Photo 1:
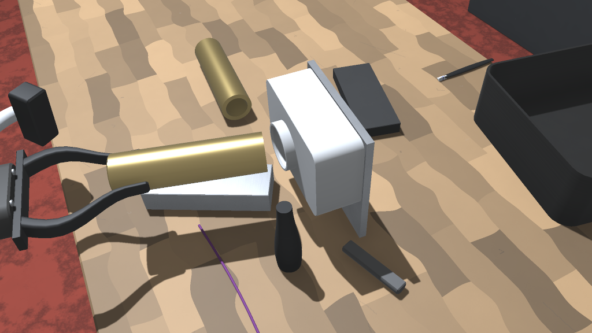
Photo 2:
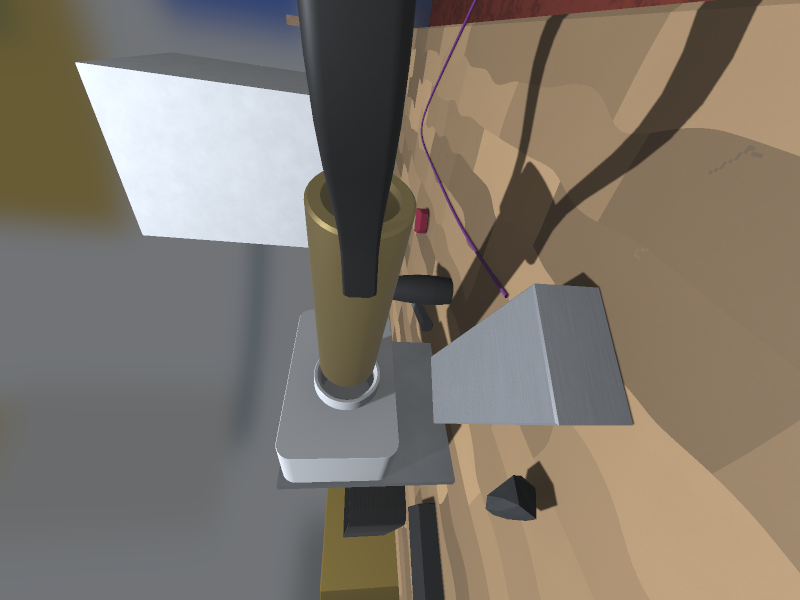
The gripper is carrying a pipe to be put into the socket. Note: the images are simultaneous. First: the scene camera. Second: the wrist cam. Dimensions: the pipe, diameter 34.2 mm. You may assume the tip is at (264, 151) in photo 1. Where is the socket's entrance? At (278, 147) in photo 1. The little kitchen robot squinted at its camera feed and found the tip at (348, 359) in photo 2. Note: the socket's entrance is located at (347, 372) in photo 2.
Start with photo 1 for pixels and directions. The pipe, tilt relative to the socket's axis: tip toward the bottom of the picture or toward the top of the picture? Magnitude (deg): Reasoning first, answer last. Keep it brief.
Tip at (264, 151)
50 mm back along its center line: (204, 160)
If it were straight, that would be at (206, 169)
The difference has a component of 8.7 px toward the top of the picture
At about 1.22 px/mm, that's 8.7 / 1.22 = 7.1 mm
Its tail end leans asin(7.1 / 50) = 8° that way, so its tip points toward the bottom of the picture
=> 8° down

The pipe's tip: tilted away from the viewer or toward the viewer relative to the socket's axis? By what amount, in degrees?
8° toward
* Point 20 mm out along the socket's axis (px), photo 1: (255, 153)
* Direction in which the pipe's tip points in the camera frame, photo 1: [0.98, -0.15, 0.09]
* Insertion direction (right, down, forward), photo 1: [0.93, -0.29, 0.22]
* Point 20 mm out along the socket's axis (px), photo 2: (349, 354)
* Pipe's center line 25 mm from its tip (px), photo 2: (349, 341)
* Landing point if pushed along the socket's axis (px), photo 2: (347, 370)
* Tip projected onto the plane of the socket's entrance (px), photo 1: (278, 147)
